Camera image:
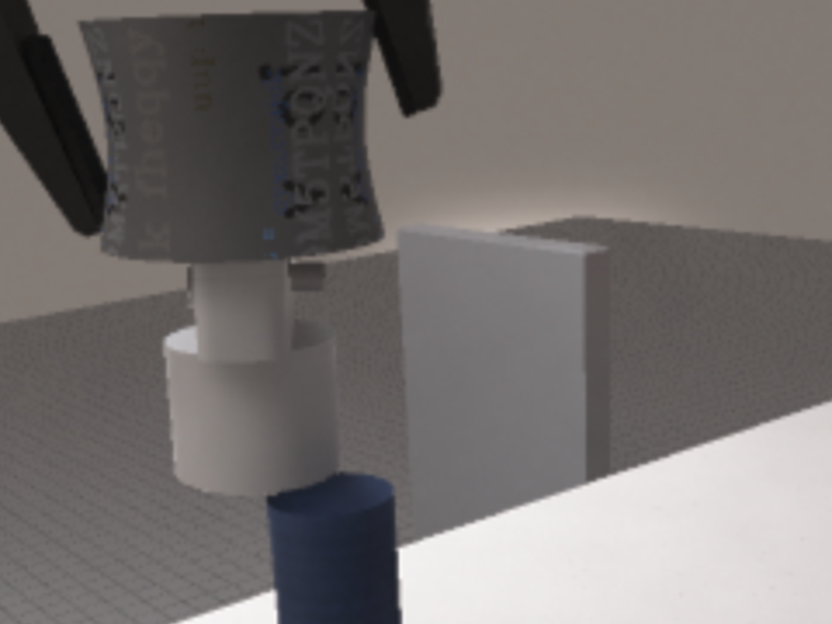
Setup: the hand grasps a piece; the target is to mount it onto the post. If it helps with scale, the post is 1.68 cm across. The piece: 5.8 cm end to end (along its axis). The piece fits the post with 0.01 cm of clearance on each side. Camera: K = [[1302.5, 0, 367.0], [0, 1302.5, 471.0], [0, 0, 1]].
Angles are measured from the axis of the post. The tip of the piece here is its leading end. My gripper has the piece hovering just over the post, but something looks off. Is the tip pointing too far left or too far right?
Too far left.

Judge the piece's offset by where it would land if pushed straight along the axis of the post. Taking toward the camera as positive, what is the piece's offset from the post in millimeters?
-8.5 mm

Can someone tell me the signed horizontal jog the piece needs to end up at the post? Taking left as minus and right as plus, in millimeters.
+9.2 mm

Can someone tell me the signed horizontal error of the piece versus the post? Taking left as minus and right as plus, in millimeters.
-9.2 mm

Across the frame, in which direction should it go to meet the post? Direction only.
right
